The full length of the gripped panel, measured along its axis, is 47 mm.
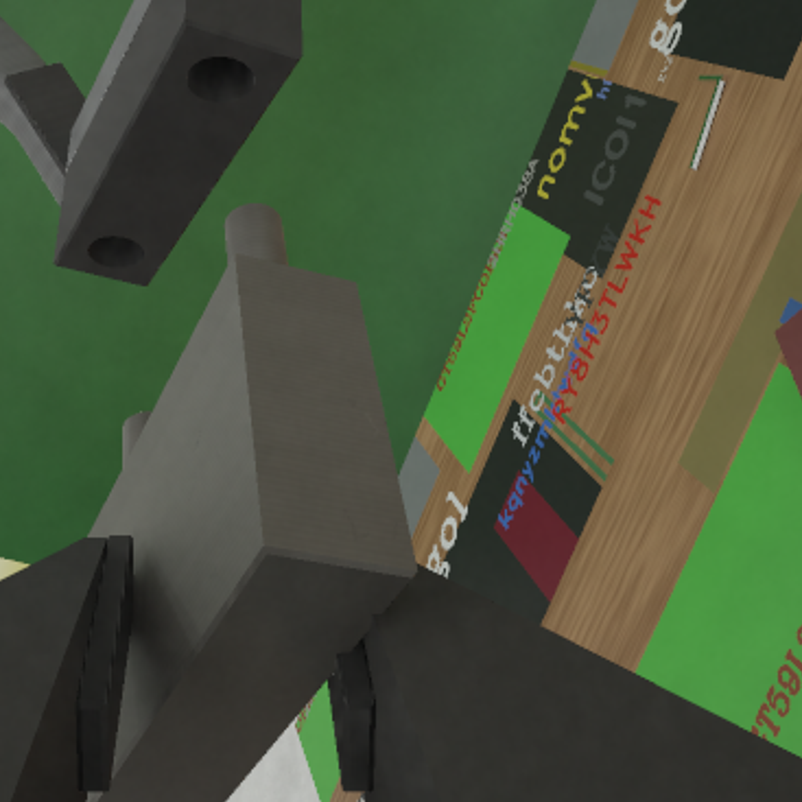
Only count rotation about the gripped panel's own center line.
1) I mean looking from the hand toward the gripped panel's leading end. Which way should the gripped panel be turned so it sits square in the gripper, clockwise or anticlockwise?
anticlockwise
